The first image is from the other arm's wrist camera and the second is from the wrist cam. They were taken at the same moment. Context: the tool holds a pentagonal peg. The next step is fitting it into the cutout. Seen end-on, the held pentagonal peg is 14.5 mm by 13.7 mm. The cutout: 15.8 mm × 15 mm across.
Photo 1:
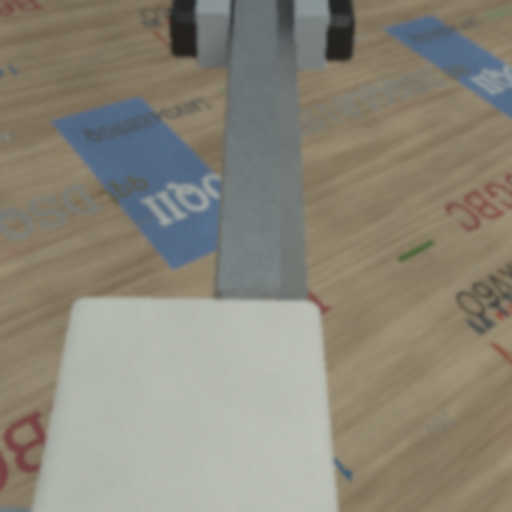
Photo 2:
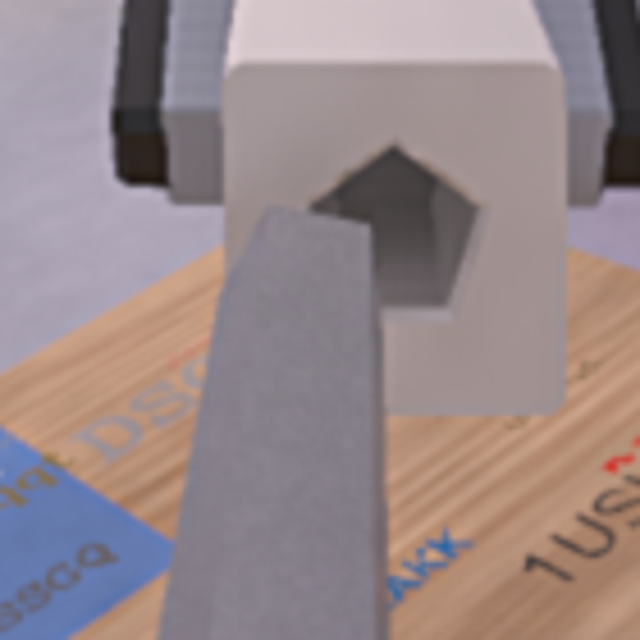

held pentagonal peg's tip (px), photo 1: (256,321)
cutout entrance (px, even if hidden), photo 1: (197,379)
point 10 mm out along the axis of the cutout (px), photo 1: (200,315)
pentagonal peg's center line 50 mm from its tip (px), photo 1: (259,93)
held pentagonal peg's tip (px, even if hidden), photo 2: (306,280)
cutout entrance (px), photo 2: (394,238)
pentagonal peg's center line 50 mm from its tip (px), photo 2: (281,617)
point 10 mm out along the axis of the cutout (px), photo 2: (399,284)
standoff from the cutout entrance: 9 mm
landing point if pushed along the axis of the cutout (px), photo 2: (306,238)
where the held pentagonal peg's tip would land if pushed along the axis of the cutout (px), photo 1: (257,381)
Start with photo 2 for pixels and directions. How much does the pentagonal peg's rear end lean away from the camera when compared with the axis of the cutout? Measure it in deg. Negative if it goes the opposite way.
-1
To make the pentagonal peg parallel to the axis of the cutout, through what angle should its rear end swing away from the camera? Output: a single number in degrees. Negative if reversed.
1
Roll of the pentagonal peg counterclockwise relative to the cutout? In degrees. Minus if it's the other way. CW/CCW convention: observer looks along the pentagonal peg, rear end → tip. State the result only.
25
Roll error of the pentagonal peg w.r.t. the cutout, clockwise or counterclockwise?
counterclockwise
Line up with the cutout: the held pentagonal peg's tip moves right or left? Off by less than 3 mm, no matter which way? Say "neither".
right
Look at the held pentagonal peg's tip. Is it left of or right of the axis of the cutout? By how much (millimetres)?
left, 8 mm
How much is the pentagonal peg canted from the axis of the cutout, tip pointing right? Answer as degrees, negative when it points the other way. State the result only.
1
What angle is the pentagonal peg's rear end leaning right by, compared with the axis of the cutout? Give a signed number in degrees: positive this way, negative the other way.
-1
